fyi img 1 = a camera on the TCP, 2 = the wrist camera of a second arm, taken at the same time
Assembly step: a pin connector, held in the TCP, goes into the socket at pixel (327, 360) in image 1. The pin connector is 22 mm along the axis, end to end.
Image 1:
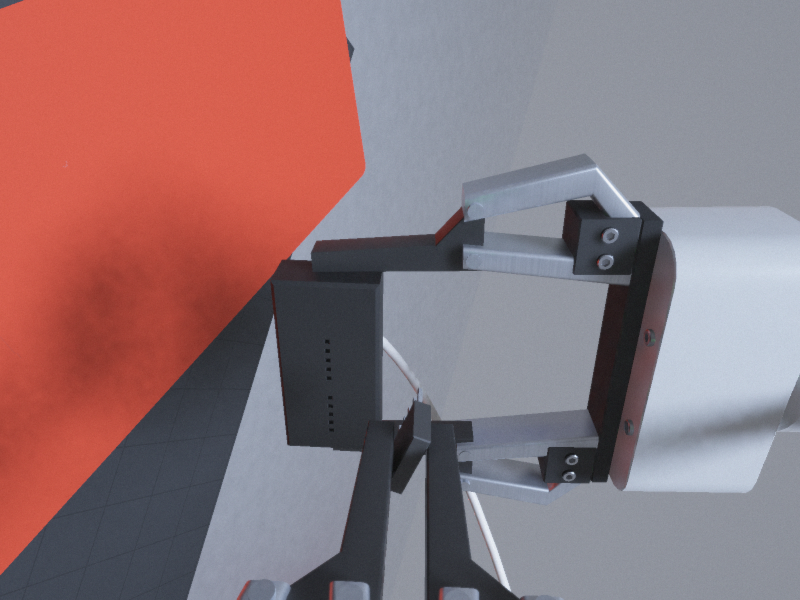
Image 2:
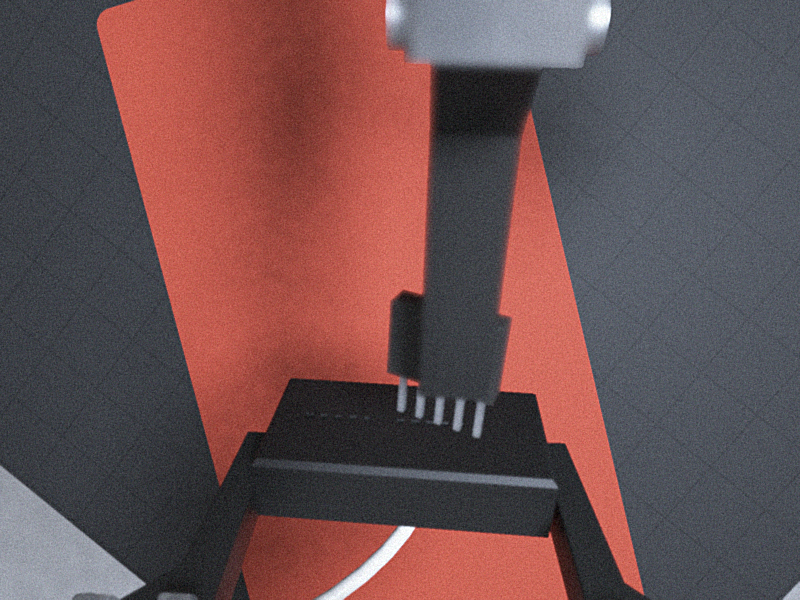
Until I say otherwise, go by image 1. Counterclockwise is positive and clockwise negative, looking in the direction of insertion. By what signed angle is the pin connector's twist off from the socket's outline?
-21°
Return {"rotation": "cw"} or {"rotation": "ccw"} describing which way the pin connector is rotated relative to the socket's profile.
{"rotation": "cw"}
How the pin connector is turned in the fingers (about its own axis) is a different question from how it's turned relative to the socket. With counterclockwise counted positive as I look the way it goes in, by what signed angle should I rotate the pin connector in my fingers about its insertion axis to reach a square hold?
21°
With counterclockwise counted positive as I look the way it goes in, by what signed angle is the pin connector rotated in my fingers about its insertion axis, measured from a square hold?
-21°
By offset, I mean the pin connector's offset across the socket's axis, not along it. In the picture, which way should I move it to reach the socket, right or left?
left
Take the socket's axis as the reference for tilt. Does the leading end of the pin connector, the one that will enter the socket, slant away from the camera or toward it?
away
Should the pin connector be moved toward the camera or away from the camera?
away from the camera
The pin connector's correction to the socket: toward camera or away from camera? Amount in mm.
Away from camera, 4.8 mm.
